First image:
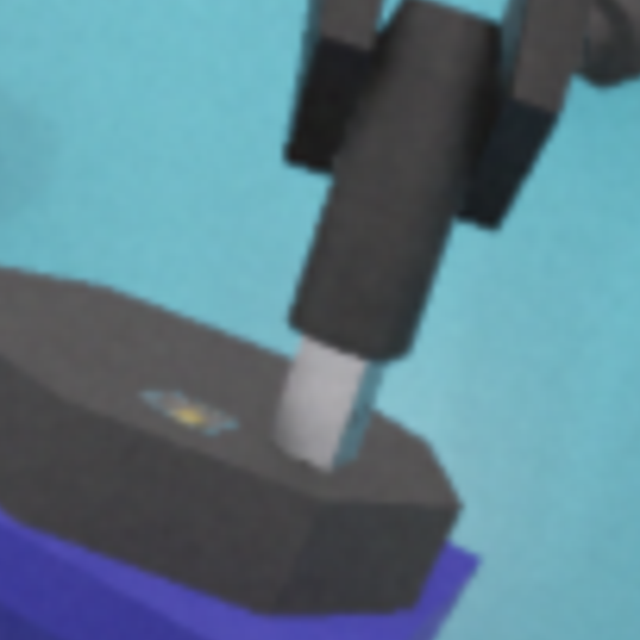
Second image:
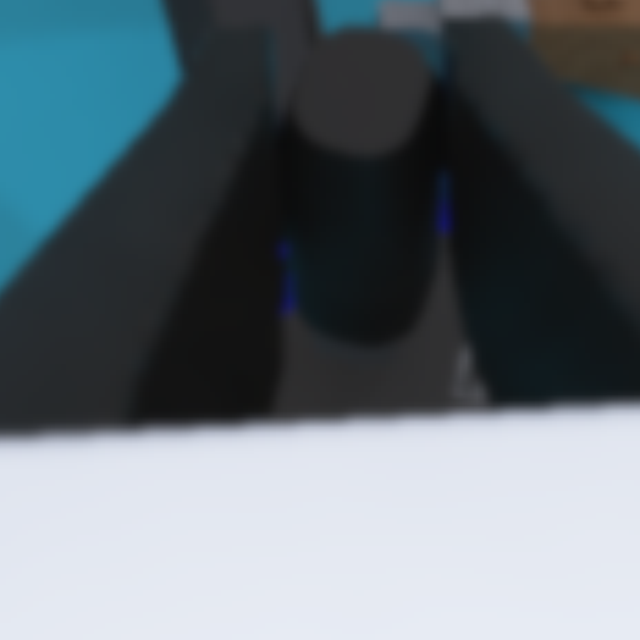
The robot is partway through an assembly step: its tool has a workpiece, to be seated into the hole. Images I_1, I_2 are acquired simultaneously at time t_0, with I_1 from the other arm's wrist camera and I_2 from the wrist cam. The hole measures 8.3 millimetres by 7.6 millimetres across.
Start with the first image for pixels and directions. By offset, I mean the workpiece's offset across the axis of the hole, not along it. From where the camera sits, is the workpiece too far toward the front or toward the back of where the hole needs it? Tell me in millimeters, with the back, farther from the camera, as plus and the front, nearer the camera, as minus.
-3 mm
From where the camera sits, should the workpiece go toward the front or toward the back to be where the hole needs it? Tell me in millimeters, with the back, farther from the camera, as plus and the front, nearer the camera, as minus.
+3 mm
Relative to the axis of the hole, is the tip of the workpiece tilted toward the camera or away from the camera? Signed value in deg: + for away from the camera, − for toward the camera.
+2
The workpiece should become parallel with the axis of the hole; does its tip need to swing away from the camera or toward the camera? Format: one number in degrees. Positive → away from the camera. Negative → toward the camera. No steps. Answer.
-2
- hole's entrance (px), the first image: [187, 410]
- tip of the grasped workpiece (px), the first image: [308, 452]
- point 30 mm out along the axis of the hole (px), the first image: [297, 139]
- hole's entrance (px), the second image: [510, 357]
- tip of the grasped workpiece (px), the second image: [366, 325]
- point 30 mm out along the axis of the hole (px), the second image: [502, 235]
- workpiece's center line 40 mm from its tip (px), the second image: [362, 128]
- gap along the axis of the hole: 2 mm
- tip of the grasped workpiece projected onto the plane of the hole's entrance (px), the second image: [367, 331]
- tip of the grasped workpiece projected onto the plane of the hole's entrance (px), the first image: [302, 467]
